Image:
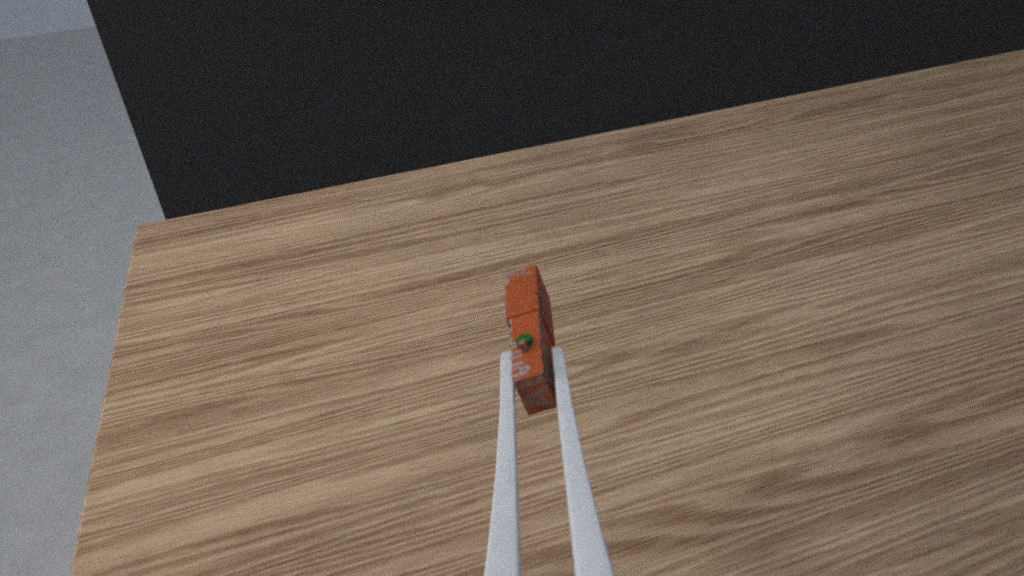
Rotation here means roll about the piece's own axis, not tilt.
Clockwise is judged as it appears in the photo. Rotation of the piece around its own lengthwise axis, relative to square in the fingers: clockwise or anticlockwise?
anticlockwise
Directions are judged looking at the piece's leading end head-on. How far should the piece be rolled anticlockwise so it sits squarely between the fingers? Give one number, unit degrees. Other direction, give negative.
16
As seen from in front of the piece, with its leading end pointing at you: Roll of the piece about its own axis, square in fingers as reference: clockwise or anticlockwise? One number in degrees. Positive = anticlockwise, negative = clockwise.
-16
